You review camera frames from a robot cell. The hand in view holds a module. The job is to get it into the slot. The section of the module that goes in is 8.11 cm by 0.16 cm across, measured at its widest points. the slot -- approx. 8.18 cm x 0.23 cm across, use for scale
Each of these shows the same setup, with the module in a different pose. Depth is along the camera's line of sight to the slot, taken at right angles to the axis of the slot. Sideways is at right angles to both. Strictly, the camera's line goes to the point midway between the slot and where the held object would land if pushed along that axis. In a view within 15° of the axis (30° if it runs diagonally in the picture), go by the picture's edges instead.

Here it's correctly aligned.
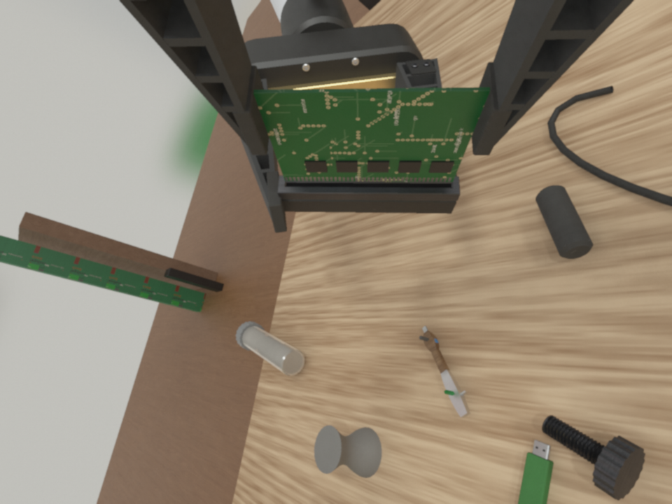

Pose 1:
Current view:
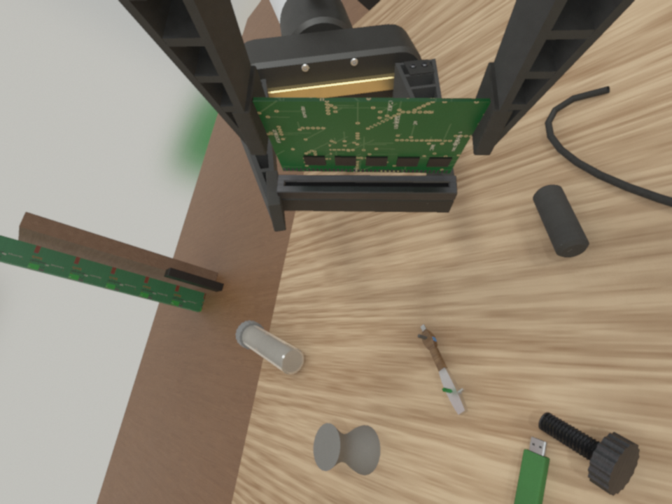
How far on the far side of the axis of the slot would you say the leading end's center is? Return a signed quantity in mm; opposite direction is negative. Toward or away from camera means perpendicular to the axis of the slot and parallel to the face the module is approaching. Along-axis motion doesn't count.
+3.7
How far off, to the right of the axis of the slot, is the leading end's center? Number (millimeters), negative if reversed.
-0.1
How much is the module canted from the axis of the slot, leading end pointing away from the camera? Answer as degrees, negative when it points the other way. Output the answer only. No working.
+8
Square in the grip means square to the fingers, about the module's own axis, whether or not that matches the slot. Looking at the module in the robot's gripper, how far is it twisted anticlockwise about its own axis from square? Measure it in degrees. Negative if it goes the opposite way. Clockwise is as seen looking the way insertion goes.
0
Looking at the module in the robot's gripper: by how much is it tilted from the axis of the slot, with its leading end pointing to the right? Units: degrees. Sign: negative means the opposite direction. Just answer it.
-1

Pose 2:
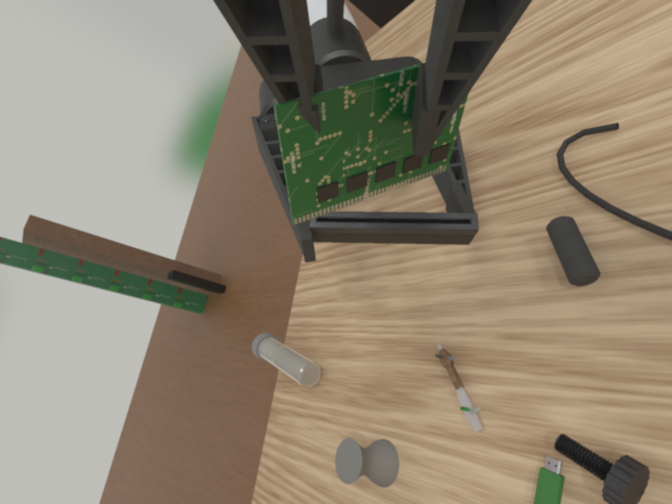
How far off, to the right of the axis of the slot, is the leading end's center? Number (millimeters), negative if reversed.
-11.0
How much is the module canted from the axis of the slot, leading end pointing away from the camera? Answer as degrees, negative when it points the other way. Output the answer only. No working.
-15
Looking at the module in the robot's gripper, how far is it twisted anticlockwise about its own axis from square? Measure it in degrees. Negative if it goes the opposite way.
+28
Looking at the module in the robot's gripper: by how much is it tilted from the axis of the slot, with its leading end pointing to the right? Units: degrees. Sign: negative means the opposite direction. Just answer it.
-1

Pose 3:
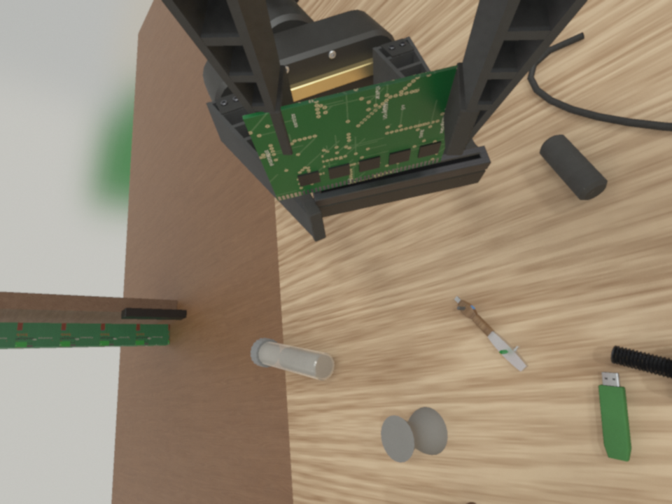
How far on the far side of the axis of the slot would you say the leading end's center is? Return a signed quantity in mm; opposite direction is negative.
-8.8
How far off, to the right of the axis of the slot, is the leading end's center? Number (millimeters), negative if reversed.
-19.8
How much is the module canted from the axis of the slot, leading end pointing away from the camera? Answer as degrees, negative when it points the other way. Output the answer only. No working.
-1
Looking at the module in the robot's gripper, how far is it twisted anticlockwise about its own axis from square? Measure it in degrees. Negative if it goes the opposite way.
+16
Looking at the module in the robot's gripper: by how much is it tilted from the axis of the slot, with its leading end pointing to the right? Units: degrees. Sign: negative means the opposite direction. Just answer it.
+2

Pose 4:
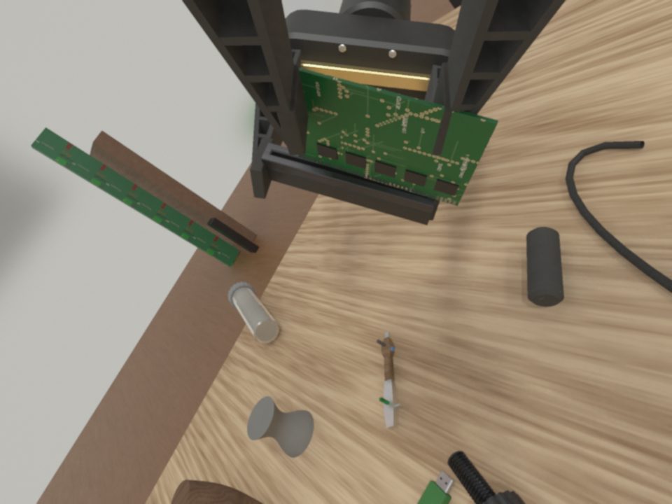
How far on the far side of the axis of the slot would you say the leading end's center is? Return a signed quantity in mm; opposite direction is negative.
-4.4
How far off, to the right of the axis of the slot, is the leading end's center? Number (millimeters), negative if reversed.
+13.8
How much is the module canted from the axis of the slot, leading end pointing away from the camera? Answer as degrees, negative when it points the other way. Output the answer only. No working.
0
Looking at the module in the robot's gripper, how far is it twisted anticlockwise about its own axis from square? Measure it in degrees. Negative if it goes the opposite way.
-19
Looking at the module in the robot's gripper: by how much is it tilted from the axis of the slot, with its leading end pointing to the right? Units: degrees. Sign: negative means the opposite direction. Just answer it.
0

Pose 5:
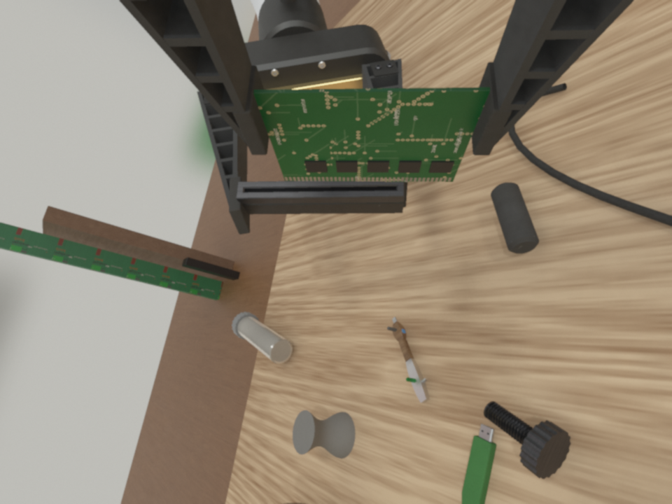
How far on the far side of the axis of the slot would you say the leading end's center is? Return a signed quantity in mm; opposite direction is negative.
-9.0
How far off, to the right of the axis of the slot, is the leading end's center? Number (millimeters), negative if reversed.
+25.2
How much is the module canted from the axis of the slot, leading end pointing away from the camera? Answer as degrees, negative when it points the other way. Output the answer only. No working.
-1
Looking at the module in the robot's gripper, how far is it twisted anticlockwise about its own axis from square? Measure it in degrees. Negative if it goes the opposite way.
0
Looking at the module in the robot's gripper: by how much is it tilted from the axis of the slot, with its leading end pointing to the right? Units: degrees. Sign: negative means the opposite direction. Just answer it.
-3

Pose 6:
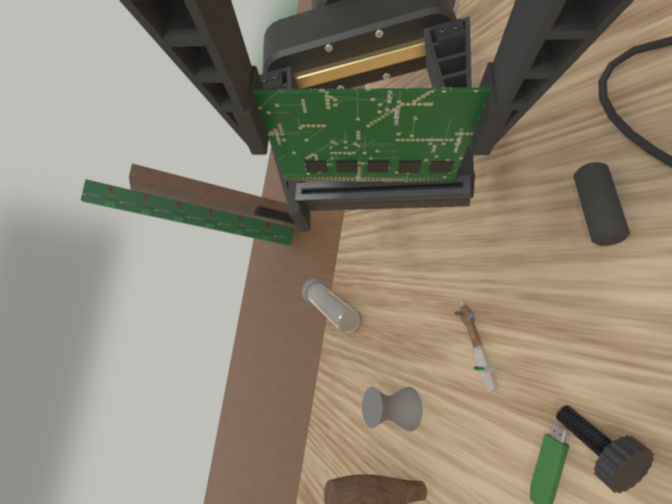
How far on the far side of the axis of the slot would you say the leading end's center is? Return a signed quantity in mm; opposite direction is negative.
+2.4
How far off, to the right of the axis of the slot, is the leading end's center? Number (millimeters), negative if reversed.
-2.3
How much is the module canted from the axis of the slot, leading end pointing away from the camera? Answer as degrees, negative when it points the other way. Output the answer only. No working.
-3
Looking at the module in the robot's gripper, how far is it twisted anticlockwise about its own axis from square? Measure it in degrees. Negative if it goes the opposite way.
0
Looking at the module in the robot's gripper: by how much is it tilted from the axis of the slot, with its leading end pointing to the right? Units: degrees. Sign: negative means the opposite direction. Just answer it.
-16

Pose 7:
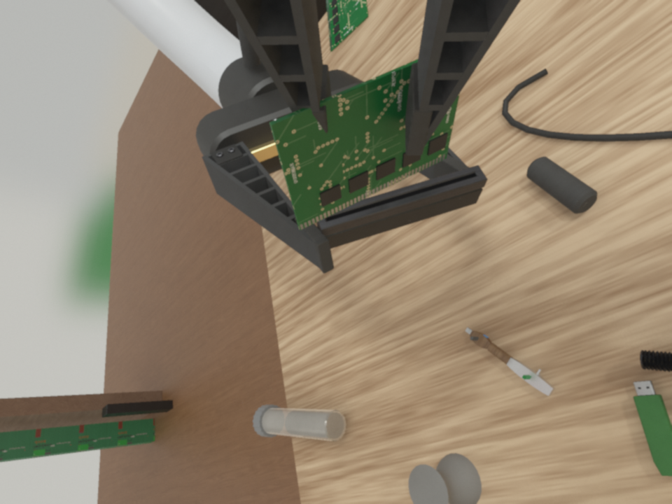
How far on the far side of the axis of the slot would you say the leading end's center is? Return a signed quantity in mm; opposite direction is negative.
-7.7
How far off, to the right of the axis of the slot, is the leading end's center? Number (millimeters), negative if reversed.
-13.6
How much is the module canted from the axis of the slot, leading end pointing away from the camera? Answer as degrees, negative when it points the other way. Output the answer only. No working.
-3
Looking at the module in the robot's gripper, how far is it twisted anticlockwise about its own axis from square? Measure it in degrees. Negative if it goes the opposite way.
+32
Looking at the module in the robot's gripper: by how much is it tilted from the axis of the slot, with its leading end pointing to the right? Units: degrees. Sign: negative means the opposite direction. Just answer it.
+4
